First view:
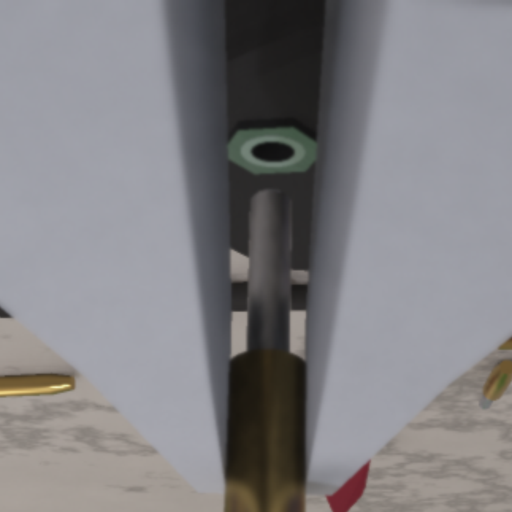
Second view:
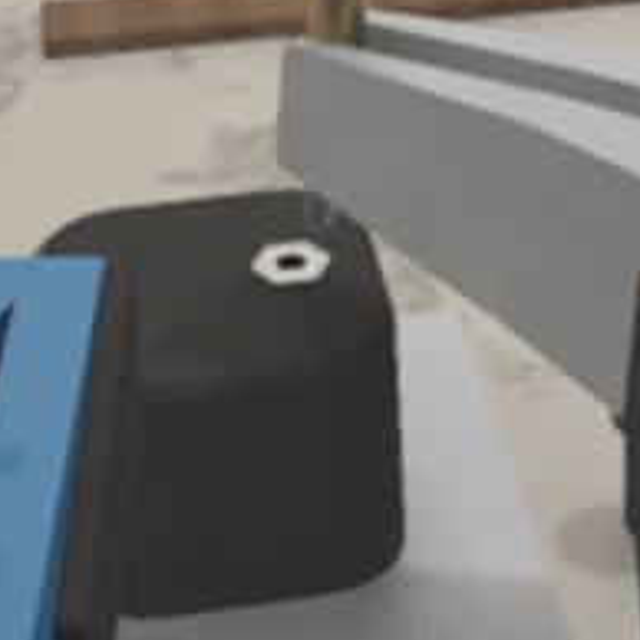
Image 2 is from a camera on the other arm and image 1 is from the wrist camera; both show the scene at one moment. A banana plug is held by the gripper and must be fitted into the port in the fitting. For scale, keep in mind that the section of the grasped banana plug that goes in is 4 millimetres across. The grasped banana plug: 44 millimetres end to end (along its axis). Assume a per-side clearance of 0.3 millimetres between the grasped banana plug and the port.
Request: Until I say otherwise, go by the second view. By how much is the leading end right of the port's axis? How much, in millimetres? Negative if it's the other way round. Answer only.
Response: 3.9
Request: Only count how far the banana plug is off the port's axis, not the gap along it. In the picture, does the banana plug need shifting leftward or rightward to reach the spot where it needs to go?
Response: It needs shifting leftward.
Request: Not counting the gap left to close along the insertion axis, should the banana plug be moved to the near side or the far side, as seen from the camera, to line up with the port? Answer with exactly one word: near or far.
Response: far
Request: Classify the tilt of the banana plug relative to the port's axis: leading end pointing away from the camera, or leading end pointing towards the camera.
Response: Away
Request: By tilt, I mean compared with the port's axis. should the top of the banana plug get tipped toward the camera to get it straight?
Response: no
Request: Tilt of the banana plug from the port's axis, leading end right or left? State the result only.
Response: Left
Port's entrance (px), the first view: x=272, y=151
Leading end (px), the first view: x=271, y=197
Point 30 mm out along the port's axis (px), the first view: x=268, y=440
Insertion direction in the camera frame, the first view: [0.01, -0.98, 0.20]
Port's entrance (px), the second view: x=291, y=262
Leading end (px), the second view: x=317, y=224
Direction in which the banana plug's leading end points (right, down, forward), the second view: [-0.10, 0.81, 0.58]
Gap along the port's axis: 7.1 mm
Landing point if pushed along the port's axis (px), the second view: x=320, y=270
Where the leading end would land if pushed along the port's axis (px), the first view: x=272, y=129
